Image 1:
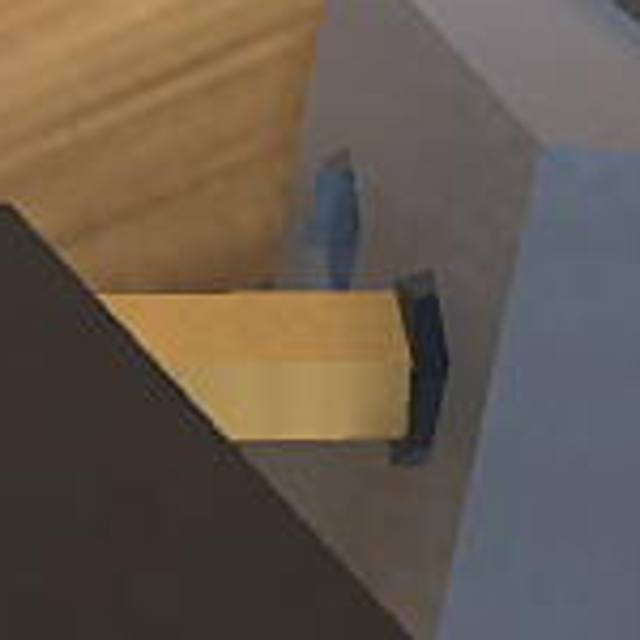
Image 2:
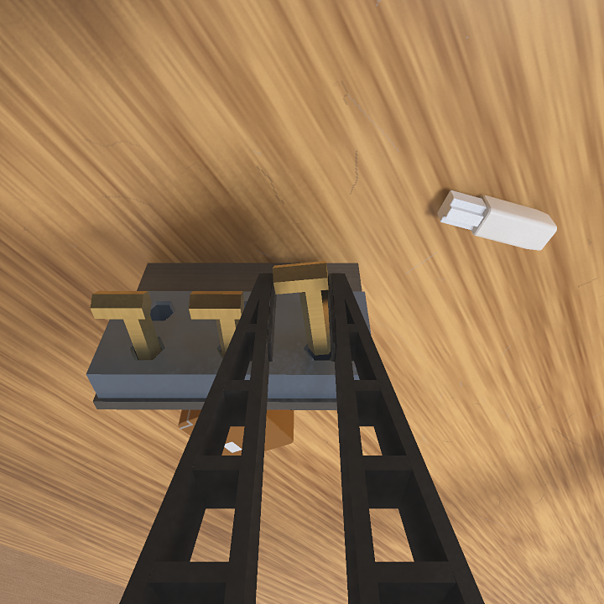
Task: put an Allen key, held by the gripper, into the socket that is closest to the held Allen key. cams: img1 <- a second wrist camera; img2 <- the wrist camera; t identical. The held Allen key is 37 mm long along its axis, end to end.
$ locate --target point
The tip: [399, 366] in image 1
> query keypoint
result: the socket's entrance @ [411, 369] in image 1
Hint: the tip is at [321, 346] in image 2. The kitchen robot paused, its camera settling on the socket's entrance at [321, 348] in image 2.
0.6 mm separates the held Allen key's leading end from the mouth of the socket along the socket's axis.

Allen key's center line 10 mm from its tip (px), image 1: [224, 368]
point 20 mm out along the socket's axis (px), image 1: [63, 338]
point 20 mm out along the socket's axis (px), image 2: [323, 308]
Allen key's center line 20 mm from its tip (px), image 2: [316, 306]
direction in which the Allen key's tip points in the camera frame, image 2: [0.12, 0.73, 0.68]
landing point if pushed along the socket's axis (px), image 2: [321, 348]
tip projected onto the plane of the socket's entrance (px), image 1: [410, 367]

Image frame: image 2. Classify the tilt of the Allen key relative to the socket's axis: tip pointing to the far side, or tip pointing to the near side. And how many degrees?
0°

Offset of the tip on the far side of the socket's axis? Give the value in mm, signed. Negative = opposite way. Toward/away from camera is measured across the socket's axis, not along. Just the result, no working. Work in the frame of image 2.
0

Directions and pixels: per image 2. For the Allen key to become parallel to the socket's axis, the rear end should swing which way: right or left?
right
